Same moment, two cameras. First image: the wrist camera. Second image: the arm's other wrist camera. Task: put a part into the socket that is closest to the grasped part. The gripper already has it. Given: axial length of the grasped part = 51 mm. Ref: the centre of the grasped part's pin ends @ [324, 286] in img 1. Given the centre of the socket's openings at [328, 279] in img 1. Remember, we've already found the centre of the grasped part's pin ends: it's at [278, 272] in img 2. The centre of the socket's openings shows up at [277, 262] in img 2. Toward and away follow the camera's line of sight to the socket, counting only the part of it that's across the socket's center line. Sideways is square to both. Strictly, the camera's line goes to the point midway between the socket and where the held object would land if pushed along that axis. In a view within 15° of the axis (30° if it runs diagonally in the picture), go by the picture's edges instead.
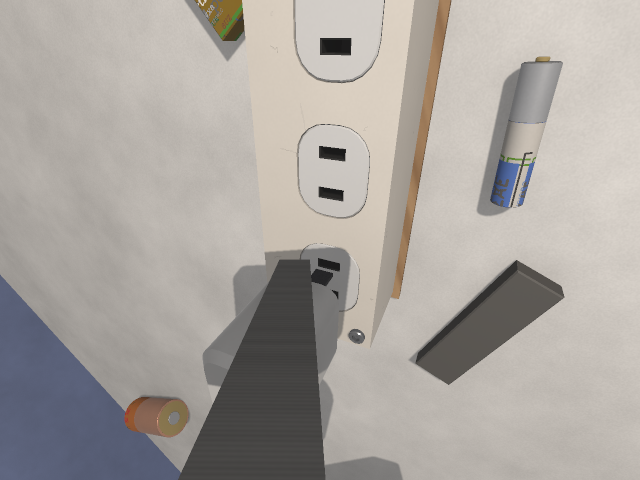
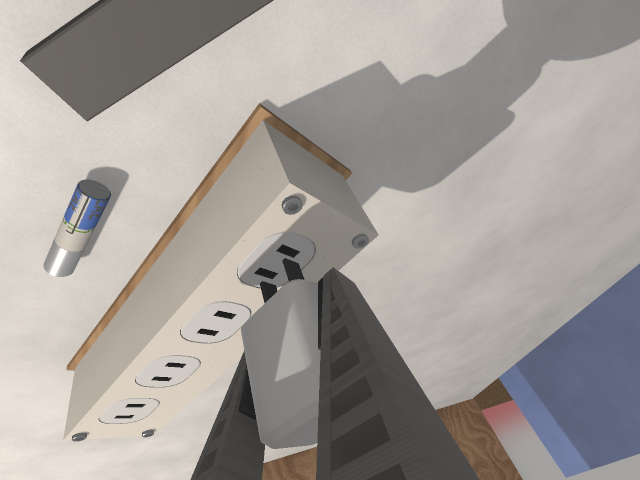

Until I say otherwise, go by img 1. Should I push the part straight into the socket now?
Yes. It's lined up and straight, so push it straight in.
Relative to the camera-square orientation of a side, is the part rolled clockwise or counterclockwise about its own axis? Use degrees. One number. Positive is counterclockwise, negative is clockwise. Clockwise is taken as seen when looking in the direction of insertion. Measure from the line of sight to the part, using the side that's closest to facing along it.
25
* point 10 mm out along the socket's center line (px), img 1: [317, 295]
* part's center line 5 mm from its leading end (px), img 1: [318, 294]
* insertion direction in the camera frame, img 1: [0.41, -0.48, 0.77]
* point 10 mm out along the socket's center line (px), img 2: [283, 284]
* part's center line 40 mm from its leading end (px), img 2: [312, 383]
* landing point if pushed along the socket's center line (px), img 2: [275, 262]
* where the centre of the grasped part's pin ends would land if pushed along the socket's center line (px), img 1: [329, 279]
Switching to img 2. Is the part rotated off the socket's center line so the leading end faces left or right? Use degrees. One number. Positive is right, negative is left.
0
